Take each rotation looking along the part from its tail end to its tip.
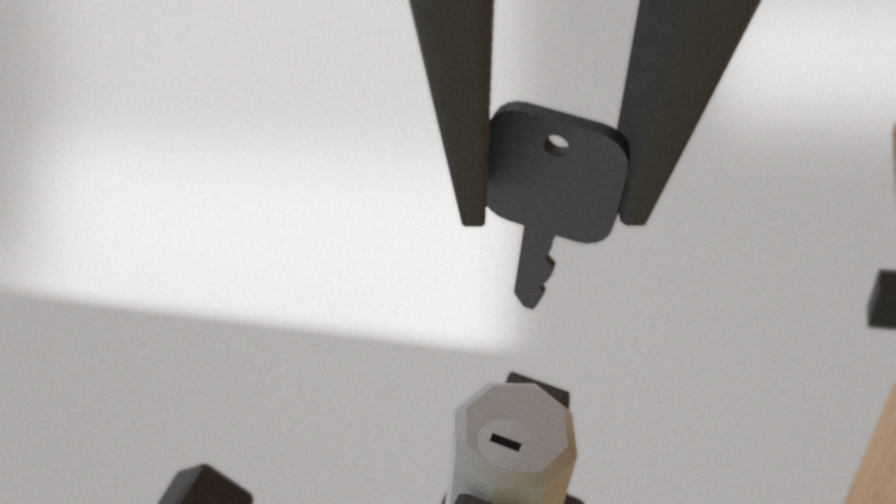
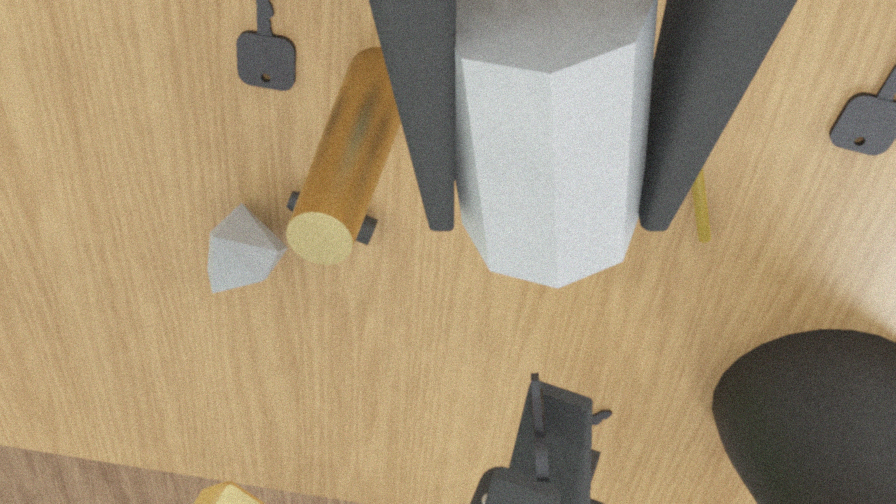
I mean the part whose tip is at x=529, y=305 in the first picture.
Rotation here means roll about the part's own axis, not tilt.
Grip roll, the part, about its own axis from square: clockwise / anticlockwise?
clockwise

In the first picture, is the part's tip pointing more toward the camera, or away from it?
away
